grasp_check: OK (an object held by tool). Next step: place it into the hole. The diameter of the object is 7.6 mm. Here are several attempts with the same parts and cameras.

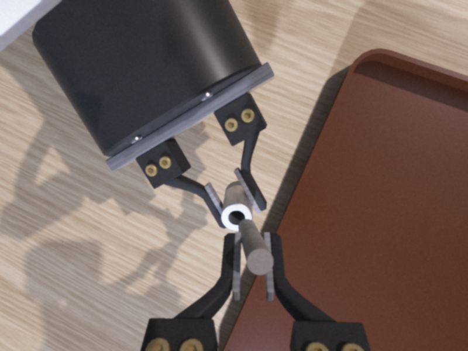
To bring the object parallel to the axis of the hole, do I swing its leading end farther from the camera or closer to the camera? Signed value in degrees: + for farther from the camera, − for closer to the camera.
-21
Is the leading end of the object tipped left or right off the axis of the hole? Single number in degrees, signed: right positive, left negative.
-5
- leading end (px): [246, 227]
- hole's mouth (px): [236, 217]

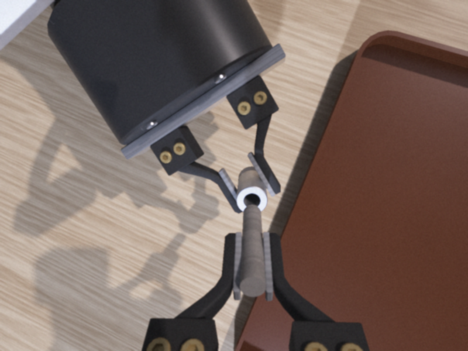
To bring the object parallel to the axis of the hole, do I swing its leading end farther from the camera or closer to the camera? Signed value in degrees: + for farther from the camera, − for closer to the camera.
0
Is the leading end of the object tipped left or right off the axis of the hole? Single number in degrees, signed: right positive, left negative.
0
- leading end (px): [252, 212]
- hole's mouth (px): [251, 200]

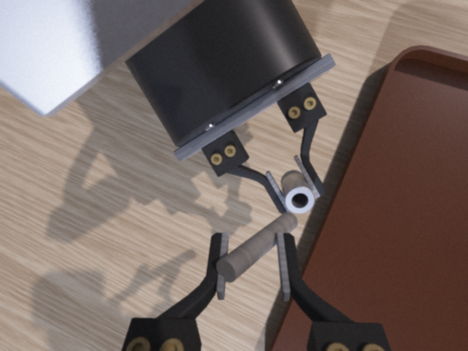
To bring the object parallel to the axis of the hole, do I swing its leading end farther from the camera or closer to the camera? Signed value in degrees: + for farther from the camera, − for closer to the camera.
-13
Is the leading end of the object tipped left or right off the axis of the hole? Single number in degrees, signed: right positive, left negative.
31
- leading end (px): [289, 220]
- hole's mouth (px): [299, 200]
